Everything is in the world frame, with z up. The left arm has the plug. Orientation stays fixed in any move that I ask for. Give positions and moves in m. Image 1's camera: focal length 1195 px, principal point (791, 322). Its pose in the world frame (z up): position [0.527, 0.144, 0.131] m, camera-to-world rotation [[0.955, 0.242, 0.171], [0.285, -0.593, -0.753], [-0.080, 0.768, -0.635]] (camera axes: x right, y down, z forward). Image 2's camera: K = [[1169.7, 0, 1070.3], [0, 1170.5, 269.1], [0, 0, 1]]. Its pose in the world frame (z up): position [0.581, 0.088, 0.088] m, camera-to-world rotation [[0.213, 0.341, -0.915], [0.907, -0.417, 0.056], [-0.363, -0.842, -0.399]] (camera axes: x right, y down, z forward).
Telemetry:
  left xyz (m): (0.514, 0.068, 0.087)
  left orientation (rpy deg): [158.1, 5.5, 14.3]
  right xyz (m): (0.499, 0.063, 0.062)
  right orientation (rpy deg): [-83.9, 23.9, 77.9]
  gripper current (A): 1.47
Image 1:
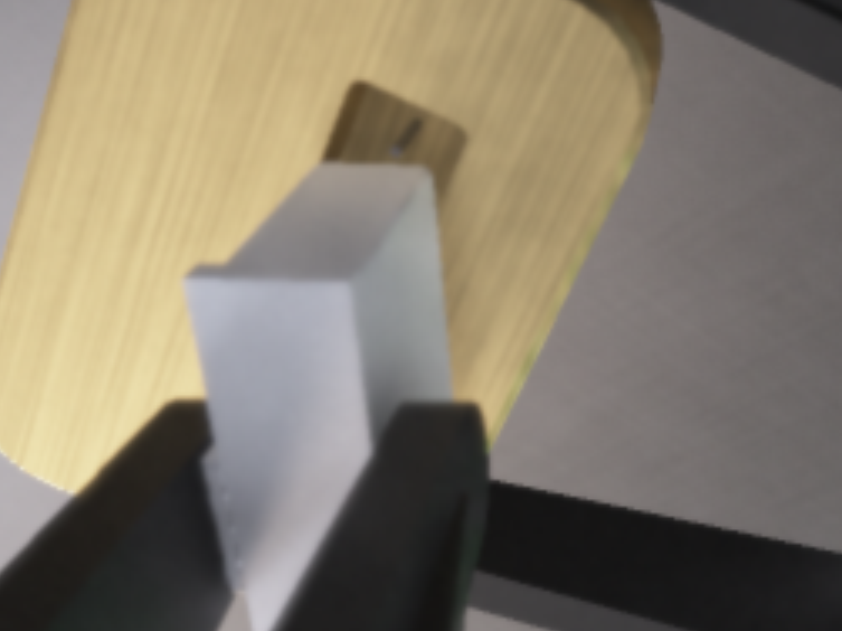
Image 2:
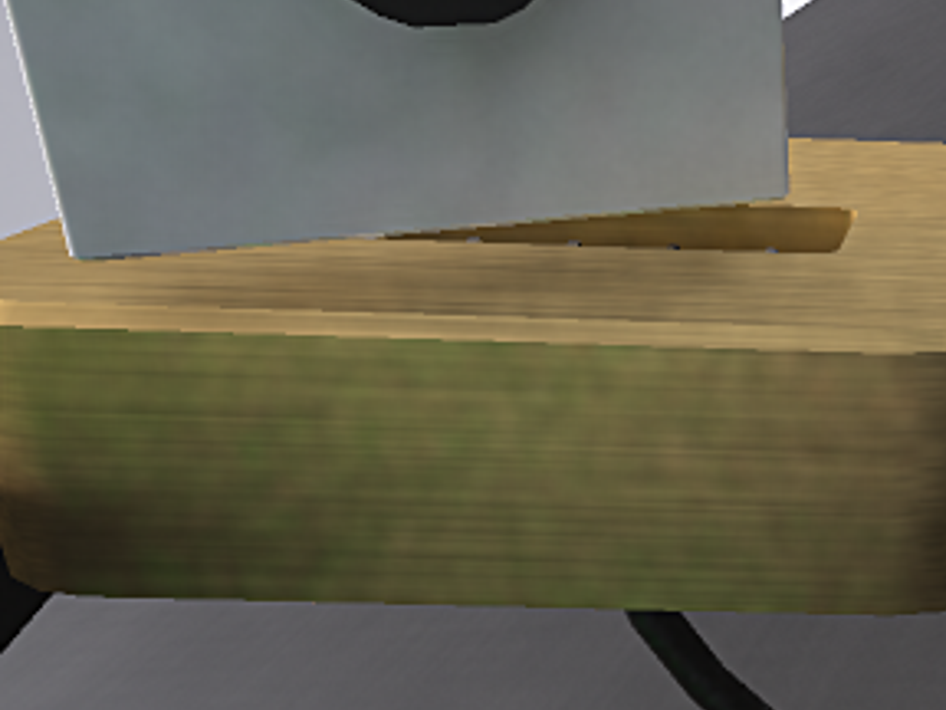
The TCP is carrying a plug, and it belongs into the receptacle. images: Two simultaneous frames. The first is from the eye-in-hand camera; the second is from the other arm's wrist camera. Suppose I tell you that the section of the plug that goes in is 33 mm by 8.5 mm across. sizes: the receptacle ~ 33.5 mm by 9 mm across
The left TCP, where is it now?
(0.514, 0.068, 0.087)
